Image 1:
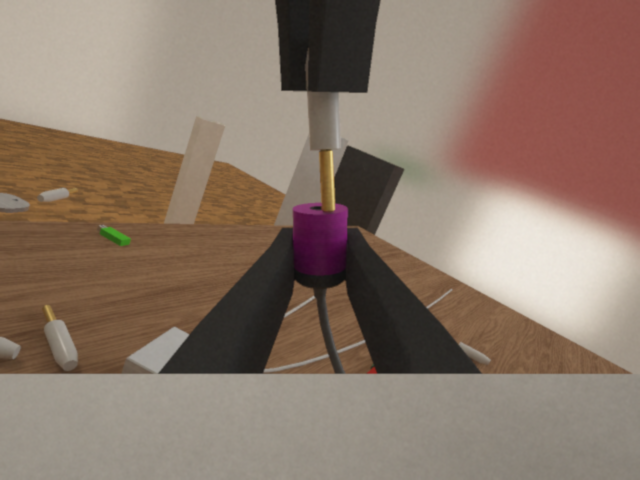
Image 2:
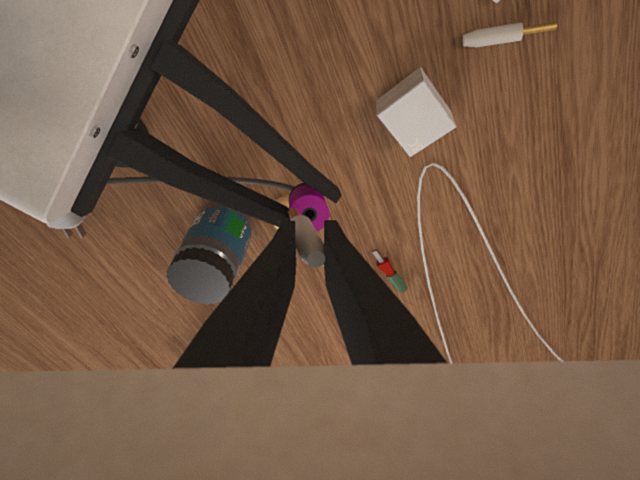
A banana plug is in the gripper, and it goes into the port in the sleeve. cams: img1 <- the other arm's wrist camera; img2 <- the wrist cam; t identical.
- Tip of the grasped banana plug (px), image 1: (328,212)
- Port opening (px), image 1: (320,208)
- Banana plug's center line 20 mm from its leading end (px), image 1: (325,142)
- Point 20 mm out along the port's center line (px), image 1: (320,142)
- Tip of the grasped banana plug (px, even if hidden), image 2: (292,211)
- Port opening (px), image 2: (309,214)
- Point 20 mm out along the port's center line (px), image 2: (313,230)
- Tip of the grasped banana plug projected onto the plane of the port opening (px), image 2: (292,211)
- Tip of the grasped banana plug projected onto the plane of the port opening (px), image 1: (328,213)

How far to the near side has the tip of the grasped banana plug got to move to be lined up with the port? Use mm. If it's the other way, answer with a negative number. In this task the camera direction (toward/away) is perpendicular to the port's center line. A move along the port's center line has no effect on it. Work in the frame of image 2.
-2.6

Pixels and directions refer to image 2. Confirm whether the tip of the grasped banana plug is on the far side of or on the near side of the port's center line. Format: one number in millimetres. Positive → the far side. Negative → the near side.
-2.6

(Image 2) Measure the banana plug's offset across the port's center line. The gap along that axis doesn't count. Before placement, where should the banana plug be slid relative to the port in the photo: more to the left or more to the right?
It should be slid more to the right.

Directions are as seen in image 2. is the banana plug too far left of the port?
yes

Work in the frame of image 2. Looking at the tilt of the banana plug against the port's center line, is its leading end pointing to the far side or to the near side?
Near side

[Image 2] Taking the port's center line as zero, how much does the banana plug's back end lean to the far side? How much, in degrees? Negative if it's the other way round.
2
